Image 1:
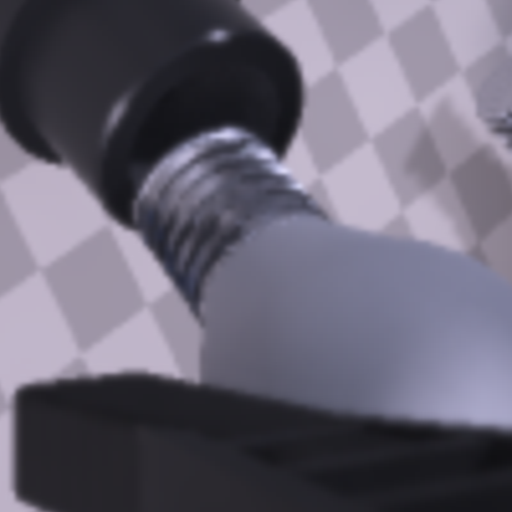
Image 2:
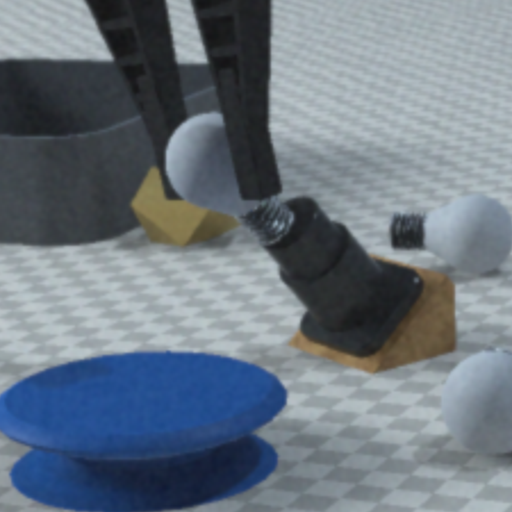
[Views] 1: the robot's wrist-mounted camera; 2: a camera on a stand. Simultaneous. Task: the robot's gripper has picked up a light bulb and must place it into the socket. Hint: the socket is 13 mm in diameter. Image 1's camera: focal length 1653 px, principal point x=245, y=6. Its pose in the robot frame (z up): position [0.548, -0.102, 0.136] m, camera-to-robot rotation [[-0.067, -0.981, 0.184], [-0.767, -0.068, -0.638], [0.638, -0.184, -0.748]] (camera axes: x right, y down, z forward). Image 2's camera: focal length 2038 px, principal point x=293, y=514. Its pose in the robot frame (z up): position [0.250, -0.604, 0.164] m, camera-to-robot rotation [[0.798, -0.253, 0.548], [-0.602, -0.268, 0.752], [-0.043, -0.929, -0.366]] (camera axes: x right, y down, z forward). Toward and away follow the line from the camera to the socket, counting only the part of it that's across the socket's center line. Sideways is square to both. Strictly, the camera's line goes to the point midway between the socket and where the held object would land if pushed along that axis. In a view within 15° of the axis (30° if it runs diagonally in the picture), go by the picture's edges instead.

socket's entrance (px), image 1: x=205, y=138
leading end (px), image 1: x=203, y=191
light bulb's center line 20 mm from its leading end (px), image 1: x=335, y=363
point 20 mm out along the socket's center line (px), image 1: x=361, y=300
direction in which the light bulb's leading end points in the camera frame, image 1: [-0.46, -0.48, 0.75]
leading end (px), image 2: x=276, y=228
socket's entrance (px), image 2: x=287, y=222
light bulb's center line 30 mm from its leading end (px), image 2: x=204, y=152
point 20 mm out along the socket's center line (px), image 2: x=244, y=172
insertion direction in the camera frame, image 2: [0.54, 0.55, 0.63]
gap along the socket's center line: 1.7 mm
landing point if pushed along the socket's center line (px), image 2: x=279, y=232
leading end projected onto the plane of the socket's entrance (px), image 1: x=192, y=178
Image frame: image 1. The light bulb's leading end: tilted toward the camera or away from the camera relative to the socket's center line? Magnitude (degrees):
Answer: away, 4.2 deg
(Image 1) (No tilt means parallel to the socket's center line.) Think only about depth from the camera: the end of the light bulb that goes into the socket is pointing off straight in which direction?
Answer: Away from the camera
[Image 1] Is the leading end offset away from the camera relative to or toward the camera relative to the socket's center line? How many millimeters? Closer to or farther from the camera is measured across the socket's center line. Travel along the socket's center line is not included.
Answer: away, 2.3 mm
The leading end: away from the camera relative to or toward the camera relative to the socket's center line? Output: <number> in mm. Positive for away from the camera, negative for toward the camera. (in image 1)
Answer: 2.3
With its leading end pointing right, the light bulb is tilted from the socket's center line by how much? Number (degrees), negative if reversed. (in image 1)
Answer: 3.5
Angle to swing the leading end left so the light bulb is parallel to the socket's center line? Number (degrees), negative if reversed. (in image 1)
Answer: 3.5
